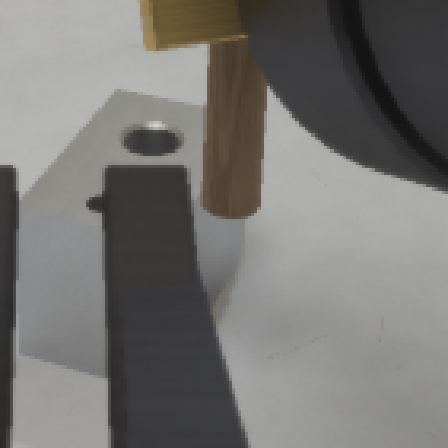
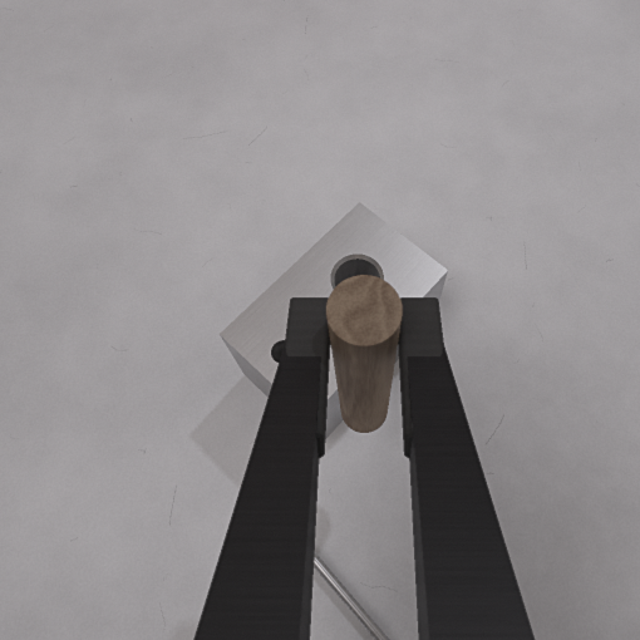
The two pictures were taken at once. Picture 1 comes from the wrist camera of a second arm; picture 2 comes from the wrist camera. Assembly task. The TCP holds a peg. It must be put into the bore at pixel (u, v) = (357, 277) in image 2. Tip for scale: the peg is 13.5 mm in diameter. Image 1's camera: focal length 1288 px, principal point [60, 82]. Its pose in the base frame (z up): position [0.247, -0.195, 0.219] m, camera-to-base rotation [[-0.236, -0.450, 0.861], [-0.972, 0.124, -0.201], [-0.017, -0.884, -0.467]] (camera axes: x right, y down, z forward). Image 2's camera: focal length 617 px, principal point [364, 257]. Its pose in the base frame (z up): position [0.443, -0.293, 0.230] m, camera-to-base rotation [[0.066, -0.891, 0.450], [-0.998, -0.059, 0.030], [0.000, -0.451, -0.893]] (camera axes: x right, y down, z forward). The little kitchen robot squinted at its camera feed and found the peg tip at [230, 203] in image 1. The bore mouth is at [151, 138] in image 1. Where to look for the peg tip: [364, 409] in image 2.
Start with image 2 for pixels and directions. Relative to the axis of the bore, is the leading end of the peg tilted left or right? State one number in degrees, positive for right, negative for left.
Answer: 0
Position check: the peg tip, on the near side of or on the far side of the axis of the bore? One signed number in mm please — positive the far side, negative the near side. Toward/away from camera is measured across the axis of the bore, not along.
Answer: -44.8
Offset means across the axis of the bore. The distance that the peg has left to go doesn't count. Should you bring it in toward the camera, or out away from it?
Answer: Out away from it
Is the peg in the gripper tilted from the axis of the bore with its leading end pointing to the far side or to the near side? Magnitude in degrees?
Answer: 0°
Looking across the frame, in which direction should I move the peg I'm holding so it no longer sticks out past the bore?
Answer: To the left.
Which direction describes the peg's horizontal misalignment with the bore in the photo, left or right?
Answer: Right
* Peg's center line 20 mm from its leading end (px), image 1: [234, 128]
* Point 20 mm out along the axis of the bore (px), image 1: [153, 71]
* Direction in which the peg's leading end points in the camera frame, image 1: [0.02, 0.88, 0.47]
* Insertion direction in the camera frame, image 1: [0.02, 0.88, 0.47]
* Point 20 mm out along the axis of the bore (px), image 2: [356, 249]
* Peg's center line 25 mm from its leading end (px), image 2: [364, 386]
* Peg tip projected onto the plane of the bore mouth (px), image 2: [364, 414]
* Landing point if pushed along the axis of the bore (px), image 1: [229, 227]
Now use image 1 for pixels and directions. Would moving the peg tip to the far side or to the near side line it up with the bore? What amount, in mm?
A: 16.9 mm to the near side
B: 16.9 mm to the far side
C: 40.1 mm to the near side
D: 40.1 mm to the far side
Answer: D
